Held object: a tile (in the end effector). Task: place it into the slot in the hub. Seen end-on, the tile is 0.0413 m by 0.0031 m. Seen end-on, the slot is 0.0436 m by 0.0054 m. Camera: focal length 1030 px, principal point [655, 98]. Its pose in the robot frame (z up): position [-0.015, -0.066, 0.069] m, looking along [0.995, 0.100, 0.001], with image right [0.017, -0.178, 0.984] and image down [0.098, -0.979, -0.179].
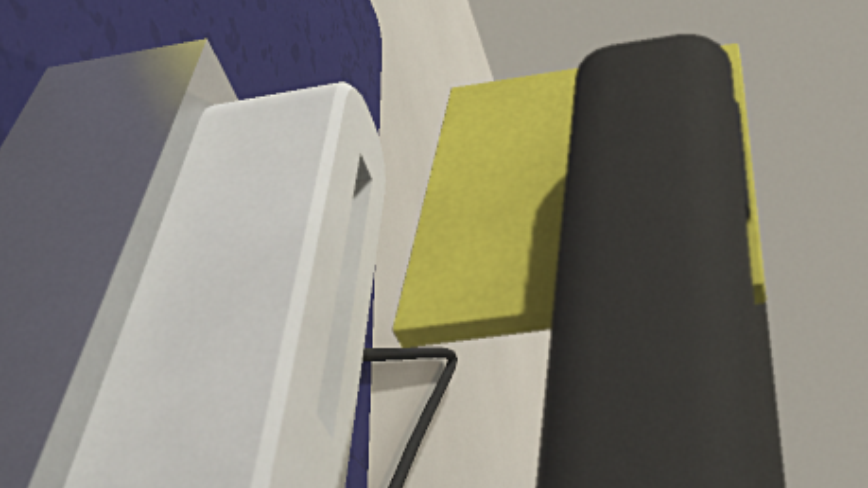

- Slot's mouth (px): [348, 279]
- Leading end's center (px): [428, 202]
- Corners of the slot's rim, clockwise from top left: [360, 152], [372, 179], [332, 440], [316, 413]
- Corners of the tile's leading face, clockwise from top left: [450, 87], [457, 105], [401, 348], [390, 330]
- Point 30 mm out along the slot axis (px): [579, 237]
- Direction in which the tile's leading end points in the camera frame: [-0.98, 0.15, 0.12]
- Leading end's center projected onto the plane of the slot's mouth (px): [325, 221]
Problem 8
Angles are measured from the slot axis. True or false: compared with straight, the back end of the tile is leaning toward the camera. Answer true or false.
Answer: true
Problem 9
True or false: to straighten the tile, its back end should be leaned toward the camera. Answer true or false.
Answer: false
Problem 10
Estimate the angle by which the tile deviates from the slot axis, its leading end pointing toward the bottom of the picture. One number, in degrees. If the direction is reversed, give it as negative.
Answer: -2
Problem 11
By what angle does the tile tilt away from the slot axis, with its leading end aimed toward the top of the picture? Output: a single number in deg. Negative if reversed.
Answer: 2
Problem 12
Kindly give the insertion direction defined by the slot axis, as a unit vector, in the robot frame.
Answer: [0.00, 0.00, -1.00]
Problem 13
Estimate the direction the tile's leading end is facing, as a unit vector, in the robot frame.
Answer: [0.12, 0.04, -0.99]
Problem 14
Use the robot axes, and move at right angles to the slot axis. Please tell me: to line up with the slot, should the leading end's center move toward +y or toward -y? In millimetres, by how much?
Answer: -y, 8 mm
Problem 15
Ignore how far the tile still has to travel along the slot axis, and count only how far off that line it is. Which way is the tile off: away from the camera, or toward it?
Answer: toward
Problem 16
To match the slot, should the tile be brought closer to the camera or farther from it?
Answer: Farther
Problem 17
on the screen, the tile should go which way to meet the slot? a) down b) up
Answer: a
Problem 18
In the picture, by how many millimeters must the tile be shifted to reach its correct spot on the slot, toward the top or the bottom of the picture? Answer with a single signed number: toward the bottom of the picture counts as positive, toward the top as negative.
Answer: +8 mm
